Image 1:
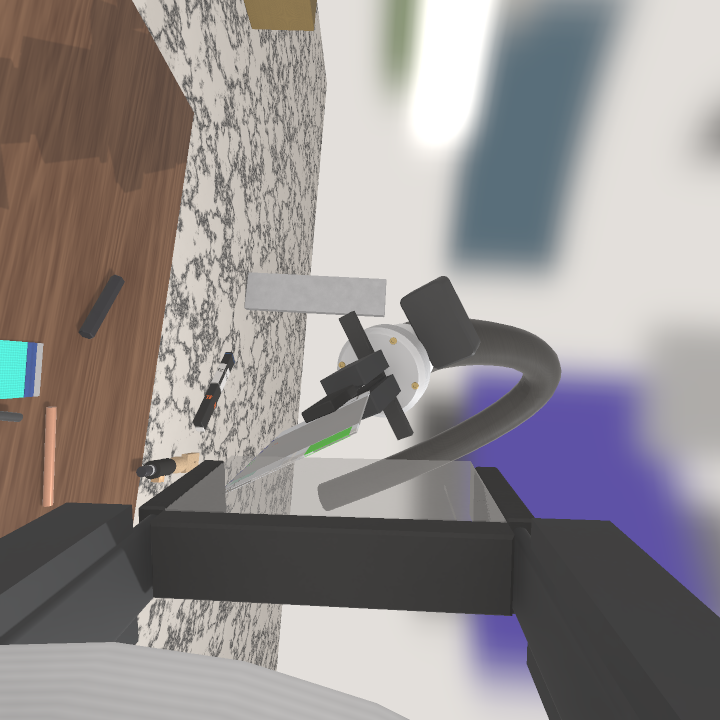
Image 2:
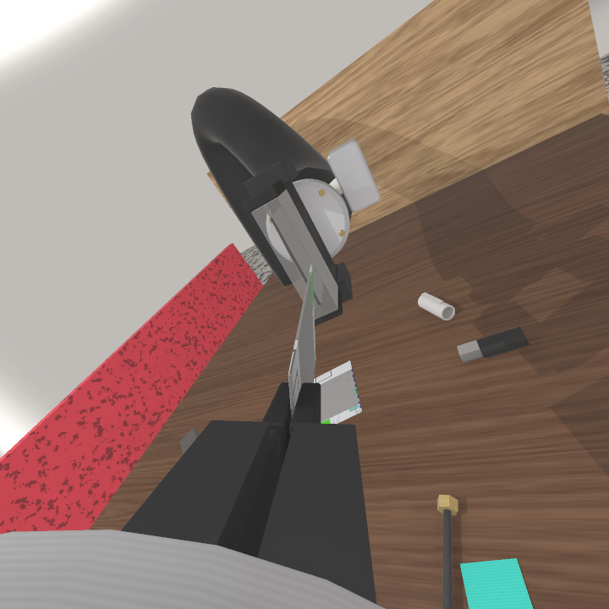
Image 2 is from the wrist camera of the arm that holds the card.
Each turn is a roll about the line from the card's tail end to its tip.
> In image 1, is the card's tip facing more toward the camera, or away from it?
Toward
